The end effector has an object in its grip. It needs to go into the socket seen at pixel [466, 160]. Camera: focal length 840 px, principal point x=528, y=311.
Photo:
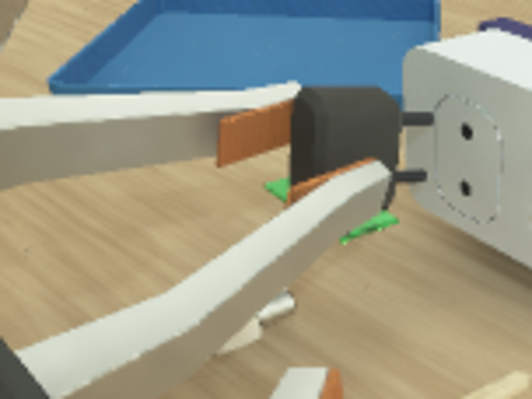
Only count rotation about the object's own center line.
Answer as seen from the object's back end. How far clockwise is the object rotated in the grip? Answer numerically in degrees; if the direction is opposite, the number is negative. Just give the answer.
-20

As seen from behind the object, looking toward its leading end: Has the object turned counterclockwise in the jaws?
Yes

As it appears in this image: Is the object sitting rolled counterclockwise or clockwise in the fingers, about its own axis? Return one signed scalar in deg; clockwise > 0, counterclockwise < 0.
-20

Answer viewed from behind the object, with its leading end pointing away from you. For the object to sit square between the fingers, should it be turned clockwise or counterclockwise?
Clockwise

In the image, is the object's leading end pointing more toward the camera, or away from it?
Away
